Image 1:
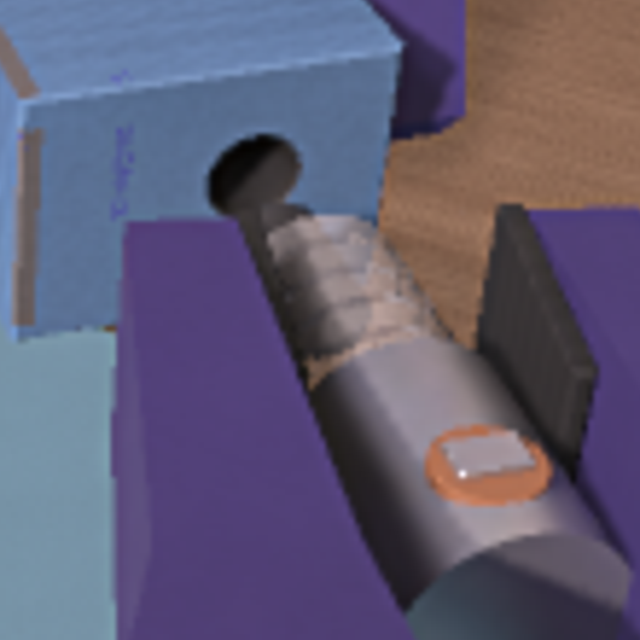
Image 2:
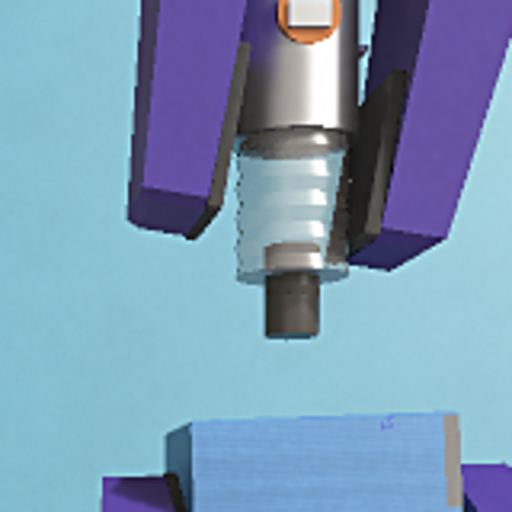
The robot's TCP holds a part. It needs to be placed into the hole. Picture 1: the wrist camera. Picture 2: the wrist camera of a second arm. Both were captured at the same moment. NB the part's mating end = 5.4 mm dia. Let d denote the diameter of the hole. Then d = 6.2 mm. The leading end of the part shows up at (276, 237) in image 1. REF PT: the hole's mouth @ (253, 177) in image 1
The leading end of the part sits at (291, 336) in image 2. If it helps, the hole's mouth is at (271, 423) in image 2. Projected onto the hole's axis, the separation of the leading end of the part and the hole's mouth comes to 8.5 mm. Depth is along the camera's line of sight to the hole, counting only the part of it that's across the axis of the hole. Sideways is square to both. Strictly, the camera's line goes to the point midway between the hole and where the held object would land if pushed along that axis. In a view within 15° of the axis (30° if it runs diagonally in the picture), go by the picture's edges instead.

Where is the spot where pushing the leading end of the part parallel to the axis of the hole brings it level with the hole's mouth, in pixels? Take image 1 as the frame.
(226, 164)
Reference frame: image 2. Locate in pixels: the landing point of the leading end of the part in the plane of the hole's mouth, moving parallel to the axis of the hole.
(294, 421)
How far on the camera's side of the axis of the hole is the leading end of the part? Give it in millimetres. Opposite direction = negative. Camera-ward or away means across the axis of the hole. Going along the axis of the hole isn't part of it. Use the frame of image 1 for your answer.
2.2
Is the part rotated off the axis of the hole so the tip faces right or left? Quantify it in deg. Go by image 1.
right, 2°
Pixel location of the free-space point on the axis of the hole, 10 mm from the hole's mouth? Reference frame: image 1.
(313, 264)
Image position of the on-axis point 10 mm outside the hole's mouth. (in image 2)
(268, 324)
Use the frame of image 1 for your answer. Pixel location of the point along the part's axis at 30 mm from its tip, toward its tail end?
(471, 559)
